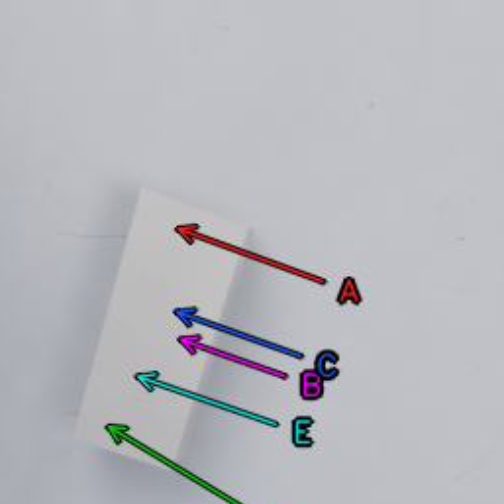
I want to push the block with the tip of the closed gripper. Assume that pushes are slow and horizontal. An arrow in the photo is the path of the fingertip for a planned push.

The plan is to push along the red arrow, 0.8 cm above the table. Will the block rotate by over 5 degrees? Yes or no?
Yes
